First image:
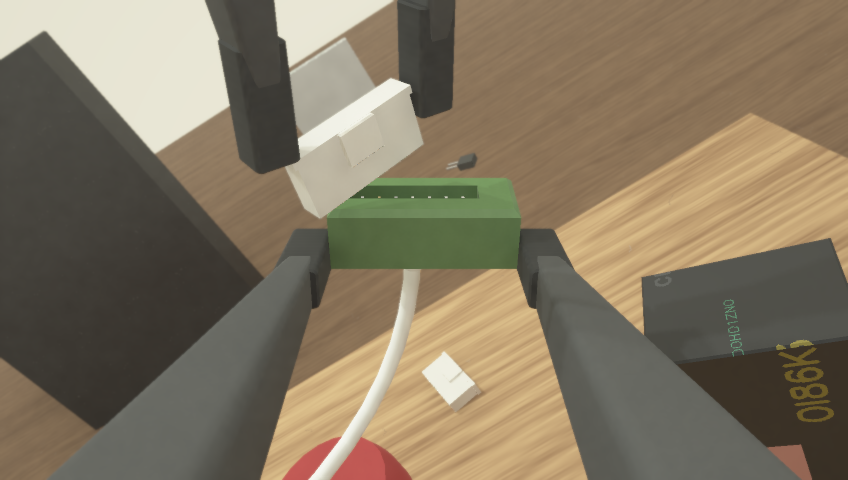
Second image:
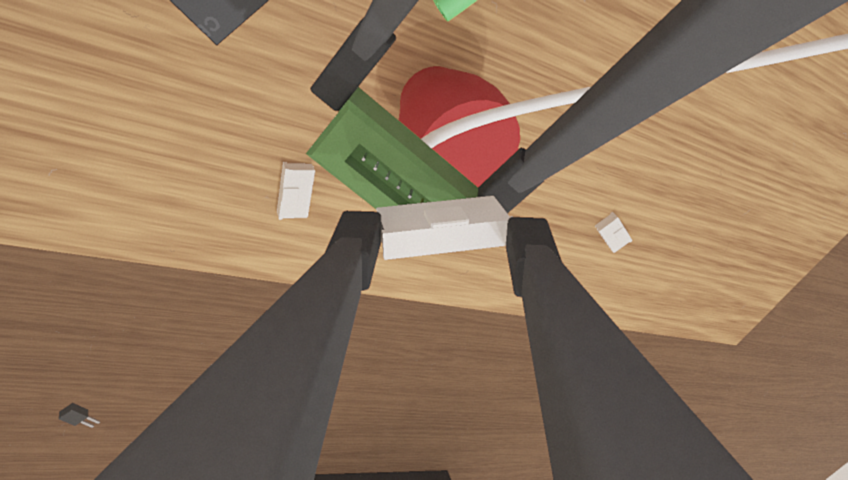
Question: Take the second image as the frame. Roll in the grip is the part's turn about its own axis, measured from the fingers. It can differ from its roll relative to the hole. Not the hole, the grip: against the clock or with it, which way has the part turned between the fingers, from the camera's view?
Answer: against

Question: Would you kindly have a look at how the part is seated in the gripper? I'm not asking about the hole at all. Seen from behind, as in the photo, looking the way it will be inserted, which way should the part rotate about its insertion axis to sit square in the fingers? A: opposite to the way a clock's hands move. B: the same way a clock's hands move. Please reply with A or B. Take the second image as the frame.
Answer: B

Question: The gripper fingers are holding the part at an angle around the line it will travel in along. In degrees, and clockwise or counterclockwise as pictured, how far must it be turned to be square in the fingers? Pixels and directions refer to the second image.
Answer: 2 degrees, clockwise

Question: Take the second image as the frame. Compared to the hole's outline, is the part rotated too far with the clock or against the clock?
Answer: against

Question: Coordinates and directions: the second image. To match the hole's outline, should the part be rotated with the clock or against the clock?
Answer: with

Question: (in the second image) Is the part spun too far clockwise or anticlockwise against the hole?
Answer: anticlockwise

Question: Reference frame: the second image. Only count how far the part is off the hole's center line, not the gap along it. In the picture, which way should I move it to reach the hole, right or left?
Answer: left

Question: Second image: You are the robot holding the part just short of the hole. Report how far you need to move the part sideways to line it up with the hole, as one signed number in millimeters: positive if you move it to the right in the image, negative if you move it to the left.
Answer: -11.9 mm

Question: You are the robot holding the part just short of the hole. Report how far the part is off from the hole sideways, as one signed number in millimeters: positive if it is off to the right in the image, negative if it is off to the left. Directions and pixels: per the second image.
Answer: +11.9 mm

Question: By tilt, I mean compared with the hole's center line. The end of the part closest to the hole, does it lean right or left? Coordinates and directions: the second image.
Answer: It leans left.

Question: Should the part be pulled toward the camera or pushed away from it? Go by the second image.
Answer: pulled
